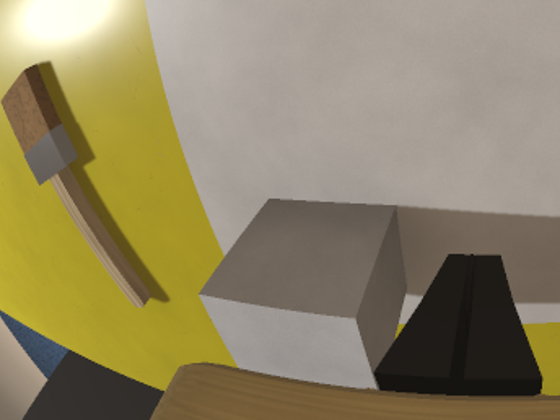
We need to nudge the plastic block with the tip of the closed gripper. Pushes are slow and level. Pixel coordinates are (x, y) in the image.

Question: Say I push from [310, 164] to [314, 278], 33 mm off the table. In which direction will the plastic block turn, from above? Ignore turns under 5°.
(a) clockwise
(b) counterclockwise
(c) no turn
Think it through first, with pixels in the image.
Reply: In the image, it goes mostly down.
The center of mass is at [315, 292]. Projected to the push's height, it's at [318, 288].
The push's line passes through the center of mass.
Pushing down, through the center of mass, slides it with almost no turn.
Answer: c
